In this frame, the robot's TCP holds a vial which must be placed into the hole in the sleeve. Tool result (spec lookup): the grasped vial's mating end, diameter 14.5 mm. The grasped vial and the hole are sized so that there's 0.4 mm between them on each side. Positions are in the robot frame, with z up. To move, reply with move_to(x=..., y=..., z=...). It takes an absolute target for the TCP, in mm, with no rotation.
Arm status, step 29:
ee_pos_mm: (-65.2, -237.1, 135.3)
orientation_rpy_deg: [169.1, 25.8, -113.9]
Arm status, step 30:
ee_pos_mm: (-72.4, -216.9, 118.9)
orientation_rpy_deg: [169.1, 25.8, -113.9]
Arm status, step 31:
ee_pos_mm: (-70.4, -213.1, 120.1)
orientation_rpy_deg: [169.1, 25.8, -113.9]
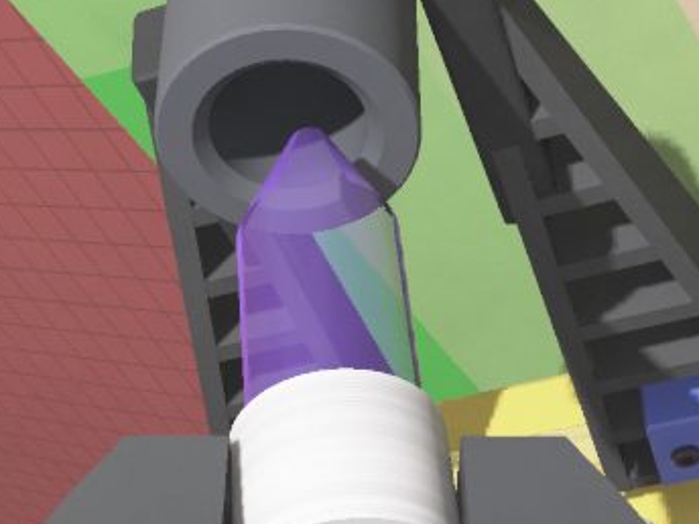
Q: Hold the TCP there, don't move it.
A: move_to(x=-70.4, y=-213.1, z=120.1)
